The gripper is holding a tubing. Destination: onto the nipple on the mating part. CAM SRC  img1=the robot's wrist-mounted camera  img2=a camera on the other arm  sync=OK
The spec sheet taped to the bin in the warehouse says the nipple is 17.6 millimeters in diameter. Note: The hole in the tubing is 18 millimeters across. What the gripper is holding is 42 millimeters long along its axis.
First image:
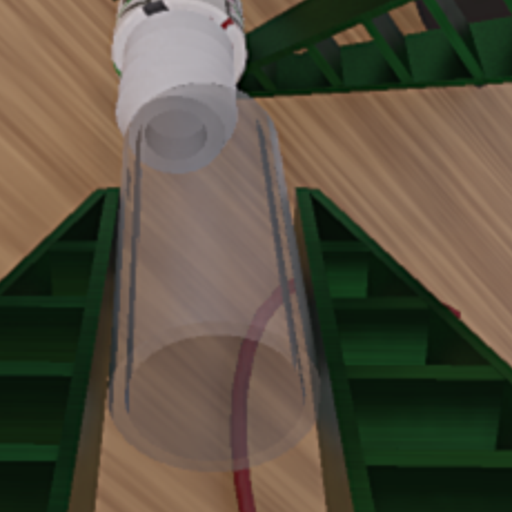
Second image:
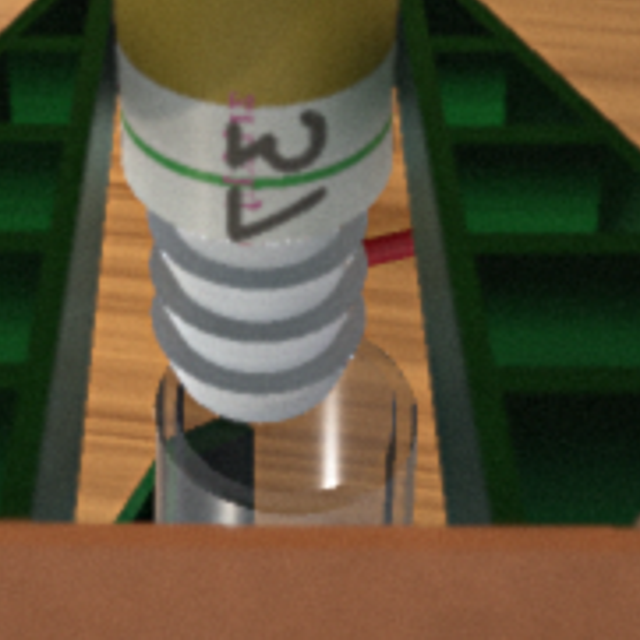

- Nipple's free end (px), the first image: (175, 135)
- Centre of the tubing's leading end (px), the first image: (200, 147)
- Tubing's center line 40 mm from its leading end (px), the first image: (214, 381)
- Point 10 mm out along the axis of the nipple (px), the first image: (174, 182)
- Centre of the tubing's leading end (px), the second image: (285, 403)
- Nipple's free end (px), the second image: (258, 355)
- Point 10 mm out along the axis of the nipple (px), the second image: (259, 449)
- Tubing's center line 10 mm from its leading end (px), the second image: (284, 502)
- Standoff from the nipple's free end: 2.3 mm
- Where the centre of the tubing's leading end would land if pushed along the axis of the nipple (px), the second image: (285, 381)
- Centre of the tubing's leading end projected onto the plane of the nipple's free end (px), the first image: (200, 137)

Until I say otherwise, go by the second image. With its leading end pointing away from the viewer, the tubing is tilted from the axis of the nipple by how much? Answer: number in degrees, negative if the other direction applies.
3

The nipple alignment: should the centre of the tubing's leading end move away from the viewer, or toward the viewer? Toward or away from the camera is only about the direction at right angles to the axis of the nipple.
Away

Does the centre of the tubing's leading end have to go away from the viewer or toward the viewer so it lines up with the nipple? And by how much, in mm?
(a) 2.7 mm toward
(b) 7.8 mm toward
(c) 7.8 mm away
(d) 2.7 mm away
d

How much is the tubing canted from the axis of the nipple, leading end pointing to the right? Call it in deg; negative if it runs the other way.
1

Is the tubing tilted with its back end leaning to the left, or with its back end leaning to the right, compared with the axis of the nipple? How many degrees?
Left, 1°

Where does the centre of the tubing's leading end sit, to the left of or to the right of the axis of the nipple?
Right

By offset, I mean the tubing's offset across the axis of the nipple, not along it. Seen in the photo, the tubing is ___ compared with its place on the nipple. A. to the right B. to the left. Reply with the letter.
A
